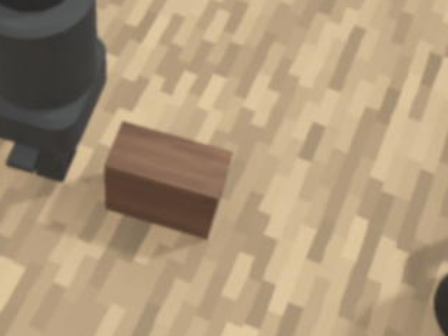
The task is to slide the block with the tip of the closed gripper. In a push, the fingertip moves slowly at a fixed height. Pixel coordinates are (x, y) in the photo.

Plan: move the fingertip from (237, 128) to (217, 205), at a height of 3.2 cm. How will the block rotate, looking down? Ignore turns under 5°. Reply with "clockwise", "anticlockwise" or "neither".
clockwise
